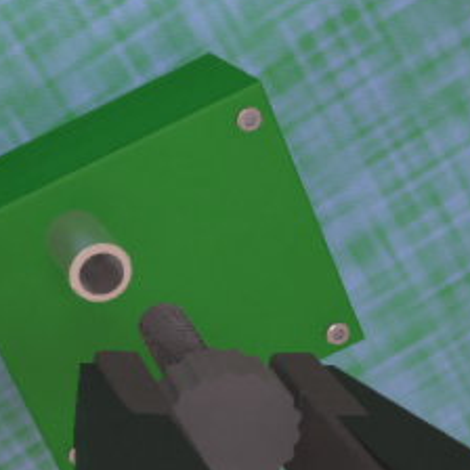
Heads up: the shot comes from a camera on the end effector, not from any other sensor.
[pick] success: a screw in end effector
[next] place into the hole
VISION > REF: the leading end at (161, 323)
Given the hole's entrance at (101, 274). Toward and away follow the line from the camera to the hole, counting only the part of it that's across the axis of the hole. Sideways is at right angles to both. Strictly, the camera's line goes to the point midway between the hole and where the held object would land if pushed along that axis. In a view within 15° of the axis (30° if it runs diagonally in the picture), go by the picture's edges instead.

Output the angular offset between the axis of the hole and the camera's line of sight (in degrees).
32
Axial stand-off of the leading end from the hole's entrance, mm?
27 mm
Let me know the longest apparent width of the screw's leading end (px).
49
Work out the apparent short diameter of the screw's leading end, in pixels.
41
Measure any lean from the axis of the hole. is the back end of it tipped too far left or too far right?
left
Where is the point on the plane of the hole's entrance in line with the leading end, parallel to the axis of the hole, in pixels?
(105, 251)
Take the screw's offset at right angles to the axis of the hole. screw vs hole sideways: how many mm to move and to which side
3 mm, left
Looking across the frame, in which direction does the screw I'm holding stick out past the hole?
To the right.
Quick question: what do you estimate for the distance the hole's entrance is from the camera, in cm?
20.4 cm
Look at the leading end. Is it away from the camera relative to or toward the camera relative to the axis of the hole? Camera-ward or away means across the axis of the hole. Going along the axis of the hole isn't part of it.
toward
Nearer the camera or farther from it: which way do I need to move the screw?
Farther from it.
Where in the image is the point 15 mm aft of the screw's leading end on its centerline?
(195, 378)
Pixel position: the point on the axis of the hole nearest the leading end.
(156, 349)
